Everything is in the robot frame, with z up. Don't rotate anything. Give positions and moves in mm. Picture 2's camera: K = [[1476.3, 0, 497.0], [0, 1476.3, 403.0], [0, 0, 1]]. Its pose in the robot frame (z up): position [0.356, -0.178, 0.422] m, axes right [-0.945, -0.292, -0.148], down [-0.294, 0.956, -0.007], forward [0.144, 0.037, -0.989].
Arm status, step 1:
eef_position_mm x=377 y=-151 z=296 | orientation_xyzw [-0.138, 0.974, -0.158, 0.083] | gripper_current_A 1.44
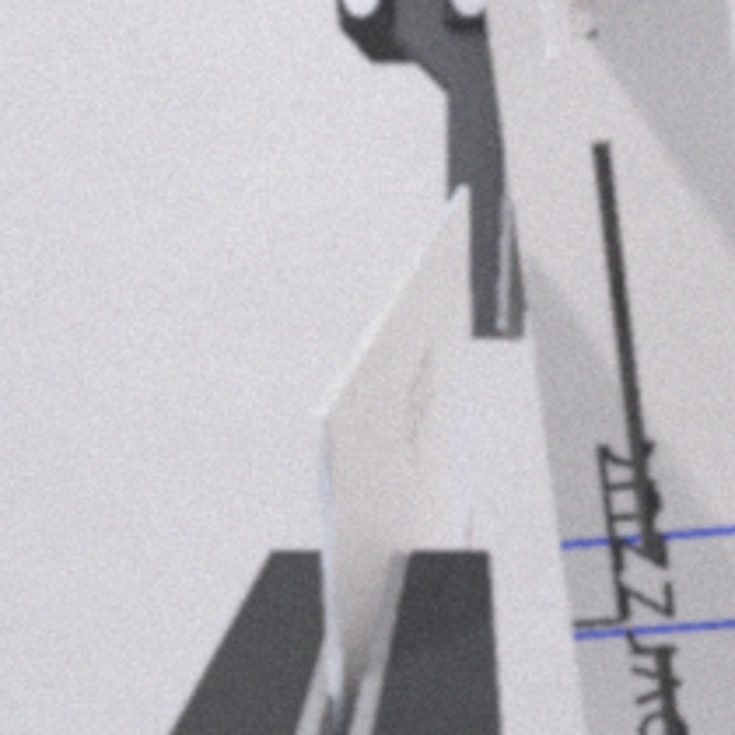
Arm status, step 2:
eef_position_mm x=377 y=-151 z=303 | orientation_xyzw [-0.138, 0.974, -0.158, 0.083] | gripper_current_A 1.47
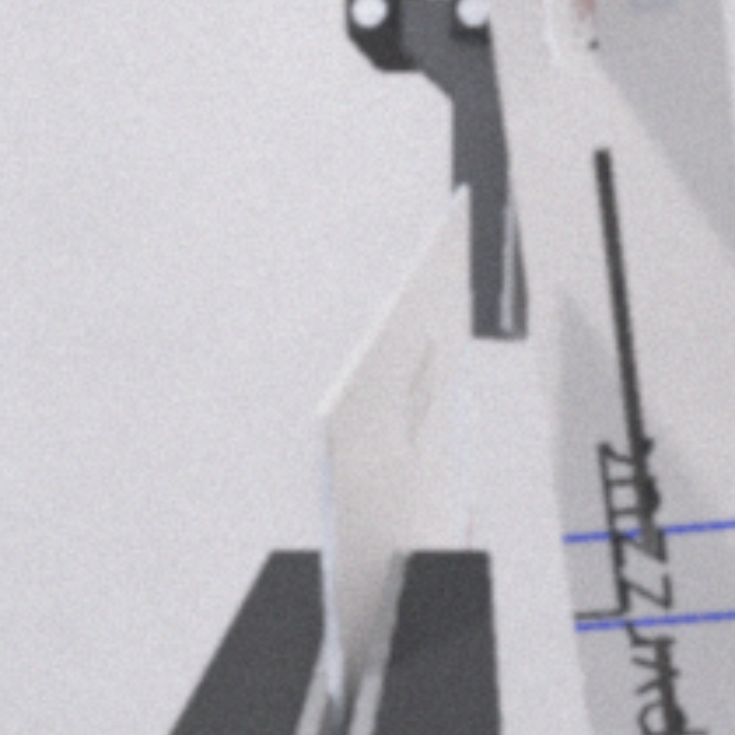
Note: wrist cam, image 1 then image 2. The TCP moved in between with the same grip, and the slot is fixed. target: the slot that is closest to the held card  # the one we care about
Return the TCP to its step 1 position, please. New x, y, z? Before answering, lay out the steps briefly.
Now at x=377 y=-151 z=303
Move by x=0 y=0 z=-7
x: 377 + 0 = 377
y: -151 + 0 = -151
z: 303 - 7 = 296
Final answer: x=377 y=-151 z=296
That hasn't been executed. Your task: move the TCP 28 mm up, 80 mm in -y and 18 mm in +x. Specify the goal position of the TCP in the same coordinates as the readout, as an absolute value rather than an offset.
x=395 y=-231 z=331
